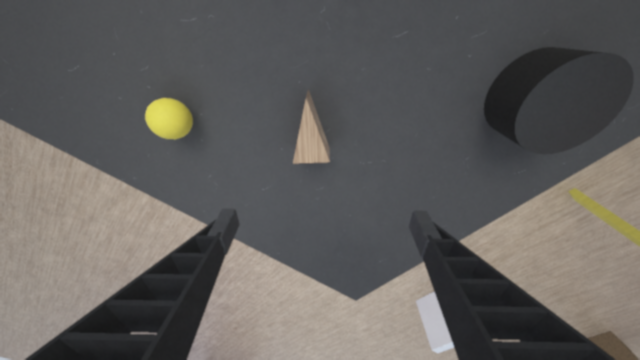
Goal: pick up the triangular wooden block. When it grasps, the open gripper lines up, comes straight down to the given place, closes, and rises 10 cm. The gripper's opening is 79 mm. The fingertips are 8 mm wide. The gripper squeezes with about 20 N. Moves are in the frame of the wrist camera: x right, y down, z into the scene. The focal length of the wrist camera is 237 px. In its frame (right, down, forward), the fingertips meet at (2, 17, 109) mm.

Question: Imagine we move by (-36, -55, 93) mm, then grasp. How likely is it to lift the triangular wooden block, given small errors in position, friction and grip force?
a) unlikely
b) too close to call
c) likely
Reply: b

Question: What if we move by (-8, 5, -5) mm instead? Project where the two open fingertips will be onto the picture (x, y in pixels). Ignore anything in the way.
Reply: (215, 230) and (396, 232)

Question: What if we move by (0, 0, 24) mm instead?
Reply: (252, 210) and (394, 211)

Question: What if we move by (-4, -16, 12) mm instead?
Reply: (237, 182) and (392, 183)

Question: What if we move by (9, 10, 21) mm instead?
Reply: (268, 228) and (412, 229)

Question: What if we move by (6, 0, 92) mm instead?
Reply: (282, 199) and (375, 200)

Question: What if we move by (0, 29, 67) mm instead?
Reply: (269, 241) and (375, 242)

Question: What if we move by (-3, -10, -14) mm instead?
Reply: (218, 197) and (415, 199)

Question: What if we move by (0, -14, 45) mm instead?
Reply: (261, 185) and (383, 186)
